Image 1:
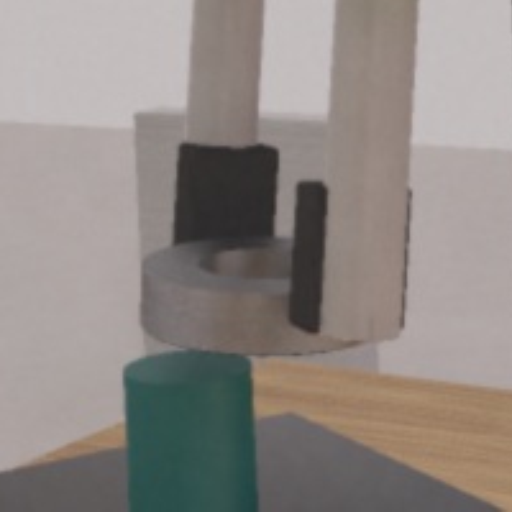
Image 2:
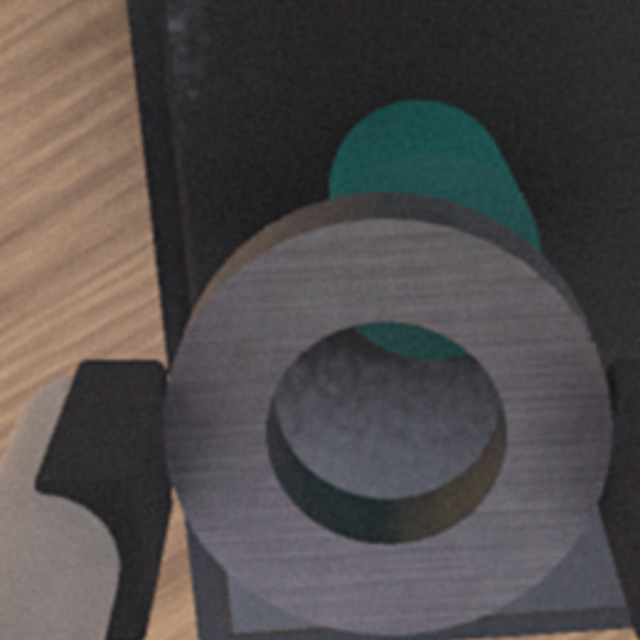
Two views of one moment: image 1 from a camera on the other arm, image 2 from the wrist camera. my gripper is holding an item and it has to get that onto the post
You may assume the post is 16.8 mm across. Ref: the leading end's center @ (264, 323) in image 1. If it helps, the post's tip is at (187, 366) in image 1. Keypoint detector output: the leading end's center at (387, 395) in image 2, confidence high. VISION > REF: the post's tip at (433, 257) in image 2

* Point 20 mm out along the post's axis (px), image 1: (180, 212)
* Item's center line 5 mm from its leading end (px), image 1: (264, 284)
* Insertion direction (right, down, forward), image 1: [0.05, 1.00, 0.00]
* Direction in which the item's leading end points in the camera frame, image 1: [-0.01, 1.00, 0.02]
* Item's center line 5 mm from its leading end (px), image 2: (386, 420)
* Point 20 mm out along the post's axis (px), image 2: (449, 334)
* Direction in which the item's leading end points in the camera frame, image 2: [0.04, -0.28, 0.96]
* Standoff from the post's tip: 5.0 mm
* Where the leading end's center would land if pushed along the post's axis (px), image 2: (385, 373)
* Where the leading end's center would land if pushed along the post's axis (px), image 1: (266, 361)
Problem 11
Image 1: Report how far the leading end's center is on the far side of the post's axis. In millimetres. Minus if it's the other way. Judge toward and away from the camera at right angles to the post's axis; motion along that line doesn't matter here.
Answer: 0.2
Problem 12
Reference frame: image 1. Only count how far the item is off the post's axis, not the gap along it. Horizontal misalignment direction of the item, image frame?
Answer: right
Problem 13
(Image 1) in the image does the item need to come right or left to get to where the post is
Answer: left
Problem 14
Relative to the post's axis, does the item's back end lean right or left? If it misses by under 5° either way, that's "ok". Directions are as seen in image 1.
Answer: ok
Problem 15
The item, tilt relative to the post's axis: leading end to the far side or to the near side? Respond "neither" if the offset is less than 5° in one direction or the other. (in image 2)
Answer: neither
